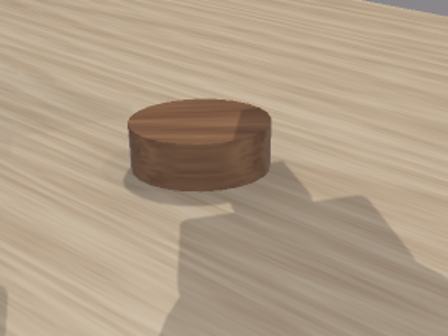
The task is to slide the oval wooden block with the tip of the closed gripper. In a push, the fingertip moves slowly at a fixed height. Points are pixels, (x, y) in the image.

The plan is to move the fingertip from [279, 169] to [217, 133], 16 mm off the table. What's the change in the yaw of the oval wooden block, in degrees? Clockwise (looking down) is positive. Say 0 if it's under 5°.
-22
